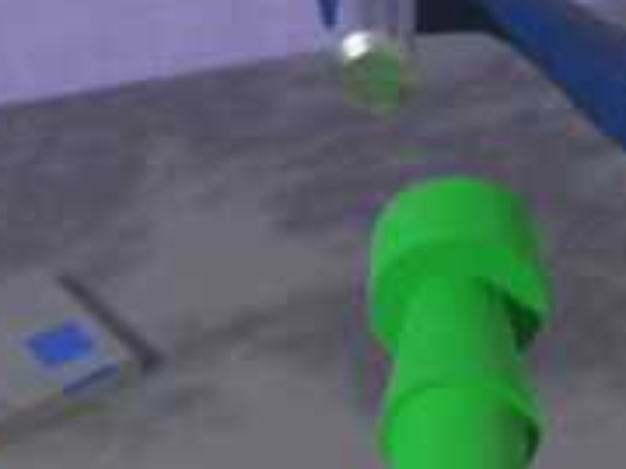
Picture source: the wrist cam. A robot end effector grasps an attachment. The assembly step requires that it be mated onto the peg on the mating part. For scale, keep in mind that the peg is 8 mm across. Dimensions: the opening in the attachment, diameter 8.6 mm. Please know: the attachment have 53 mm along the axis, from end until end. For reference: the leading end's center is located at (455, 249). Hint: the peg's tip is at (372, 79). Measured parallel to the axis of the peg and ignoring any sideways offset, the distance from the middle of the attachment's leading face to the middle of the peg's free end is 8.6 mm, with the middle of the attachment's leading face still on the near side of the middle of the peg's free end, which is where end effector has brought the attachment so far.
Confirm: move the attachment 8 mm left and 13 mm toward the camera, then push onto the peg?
Yes. It's already straight, so go ahead.
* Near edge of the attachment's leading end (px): (458, 175)
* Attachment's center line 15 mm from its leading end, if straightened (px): (457, 352)
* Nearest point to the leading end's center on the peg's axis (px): (369, 131)
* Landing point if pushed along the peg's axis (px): (454, 196)
